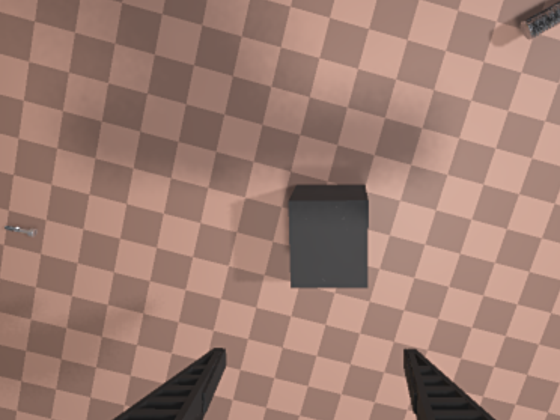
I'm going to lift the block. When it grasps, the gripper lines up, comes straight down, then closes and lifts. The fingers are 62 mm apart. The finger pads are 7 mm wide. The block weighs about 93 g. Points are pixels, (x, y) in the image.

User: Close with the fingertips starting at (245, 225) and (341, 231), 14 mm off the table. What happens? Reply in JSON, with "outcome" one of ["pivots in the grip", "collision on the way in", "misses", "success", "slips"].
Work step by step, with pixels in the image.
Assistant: Way in: a finger hits the block at (343, 242).
Answer: {"outcome": "collision on the way in"}
